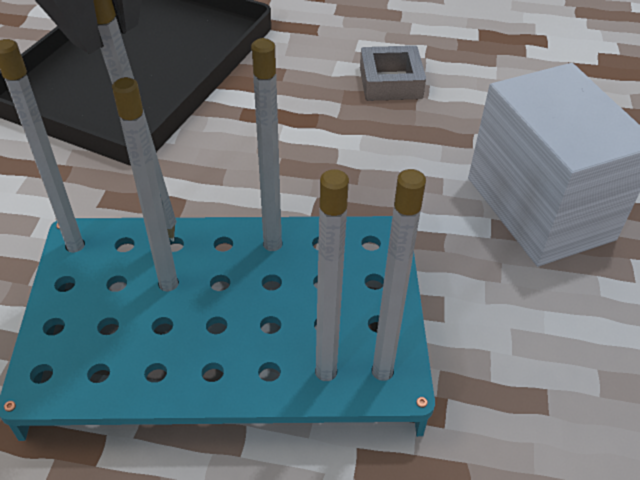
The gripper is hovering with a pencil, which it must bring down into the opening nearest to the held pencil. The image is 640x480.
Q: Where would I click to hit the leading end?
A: (173, 240)
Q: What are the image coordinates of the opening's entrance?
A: (174, 244)
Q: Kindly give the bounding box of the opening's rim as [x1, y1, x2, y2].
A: [164, 236, 183, 251]
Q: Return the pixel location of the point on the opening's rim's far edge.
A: (172, 237)
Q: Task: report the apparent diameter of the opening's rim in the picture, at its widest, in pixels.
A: 20
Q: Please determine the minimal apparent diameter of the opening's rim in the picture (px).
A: 15
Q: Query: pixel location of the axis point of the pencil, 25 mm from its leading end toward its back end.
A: (162, 205)
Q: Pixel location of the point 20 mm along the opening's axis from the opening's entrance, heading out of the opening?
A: (168, 215)
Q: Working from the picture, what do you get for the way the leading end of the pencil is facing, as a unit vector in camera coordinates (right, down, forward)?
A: [0.05, 0.63, 0.78]
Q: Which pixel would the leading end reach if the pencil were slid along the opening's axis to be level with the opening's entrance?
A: (173, 243)
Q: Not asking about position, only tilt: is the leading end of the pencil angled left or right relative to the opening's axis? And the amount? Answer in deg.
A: 3.9° right
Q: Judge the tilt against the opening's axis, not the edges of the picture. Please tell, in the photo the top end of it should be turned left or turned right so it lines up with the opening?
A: right
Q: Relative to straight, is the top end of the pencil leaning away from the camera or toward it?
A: It leans 1.5 degrees toward the camera.
